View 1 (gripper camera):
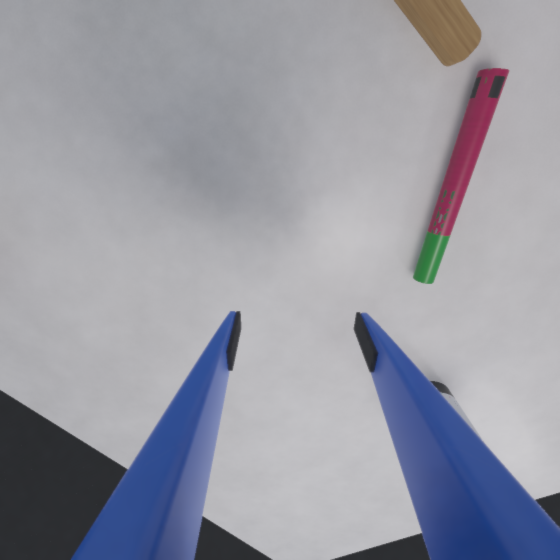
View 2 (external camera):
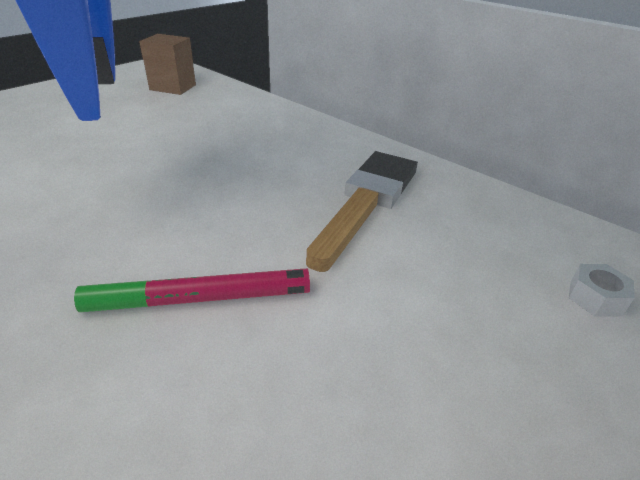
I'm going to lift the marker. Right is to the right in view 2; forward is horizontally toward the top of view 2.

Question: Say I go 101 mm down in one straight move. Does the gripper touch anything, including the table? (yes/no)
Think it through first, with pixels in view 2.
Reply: Path of the gripper's tip: [99, 99] to [132, 220]
Height above the table: 90 mm to -11 mm
After 91 mm, a finger hits the table at [132, 231].
Answer: yes
